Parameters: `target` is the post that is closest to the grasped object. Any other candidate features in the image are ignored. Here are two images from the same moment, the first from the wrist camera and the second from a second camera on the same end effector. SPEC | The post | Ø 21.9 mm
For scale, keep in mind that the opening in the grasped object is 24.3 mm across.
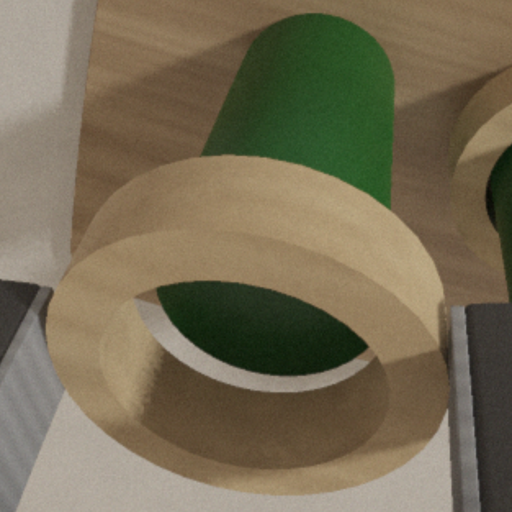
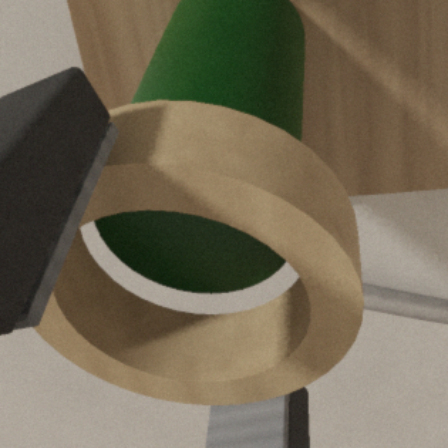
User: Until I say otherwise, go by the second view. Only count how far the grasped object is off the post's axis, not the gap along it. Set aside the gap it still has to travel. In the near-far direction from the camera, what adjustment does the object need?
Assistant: Move it nearer the camera.
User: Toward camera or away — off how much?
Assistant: 1 mm away from the camera.
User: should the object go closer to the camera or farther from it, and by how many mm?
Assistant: closer to the camera, 1 mm
